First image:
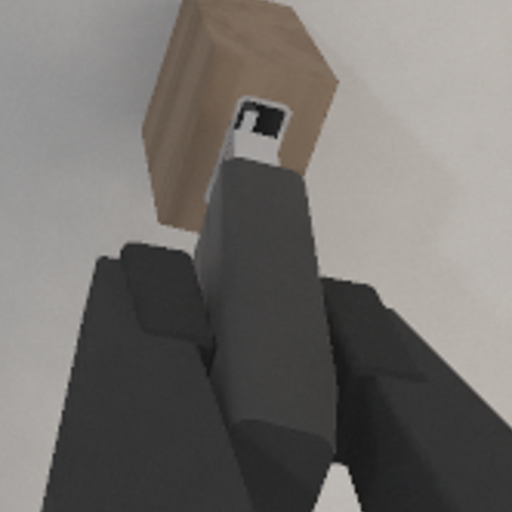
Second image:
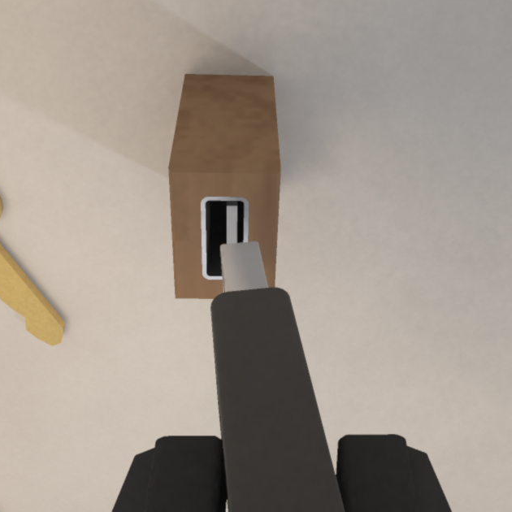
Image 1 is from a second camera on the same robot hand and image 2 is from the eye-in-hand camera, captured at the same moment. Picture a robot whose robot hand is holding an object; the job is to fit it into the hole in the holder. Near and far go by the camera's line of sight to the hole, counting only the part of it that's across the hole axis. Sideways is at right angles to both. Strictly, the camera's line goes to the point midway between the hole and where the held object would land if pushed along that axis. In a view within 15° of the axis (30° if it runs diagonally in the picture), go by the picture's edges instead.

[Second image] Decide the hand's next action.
Swing the object's back end 6 degrees left and 4 degrees away from the camera, pivoting on its leading end. Twist it 3 degrees clockwise, as seen from its back end. Shift the object 2 mm left. Then slide it straight in.

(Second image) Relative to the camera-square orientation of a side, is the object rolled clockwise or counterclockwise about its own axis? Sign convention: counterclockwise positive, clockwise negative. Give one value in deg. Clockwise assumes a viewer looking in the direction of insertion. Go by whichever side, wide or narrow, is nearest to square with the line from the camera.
-5

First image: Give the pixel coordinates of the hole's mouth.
[247, 155]

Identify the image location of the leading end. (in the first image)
[239, 183]

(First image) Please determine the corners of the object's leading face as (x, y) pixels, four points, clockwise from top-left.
[233, 127], [277, 137], [245, 238], [203, 227]

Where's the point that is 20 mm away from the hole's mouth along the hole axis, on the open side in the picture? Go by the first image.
[278, 239]

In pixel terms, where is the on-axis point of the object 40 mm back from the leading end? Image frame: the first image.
[250, 422]

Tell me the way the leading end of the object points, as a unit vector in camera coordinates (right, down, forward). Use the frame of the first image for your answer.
[0.14, -0.37, 0.92]

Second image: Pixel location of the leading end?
[241, 282]

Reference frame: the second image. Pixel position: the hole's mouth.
[224, 239]

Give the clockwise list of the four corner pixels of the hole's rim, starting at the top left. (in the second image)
[205, 200], [244, 200], [242, 276], [206, 276]

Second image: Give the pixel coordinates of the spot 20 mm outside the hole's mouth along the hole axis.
[220, 351]

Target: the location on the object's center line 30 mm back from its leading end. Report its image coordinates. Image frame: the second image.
[275, 494]

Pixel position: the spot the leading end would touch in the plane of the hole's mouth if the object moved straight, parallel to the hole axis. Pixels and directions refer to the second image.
[241, 240]

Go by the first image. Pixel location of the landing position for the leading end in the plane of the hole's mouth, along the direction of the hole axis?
[228, 150]
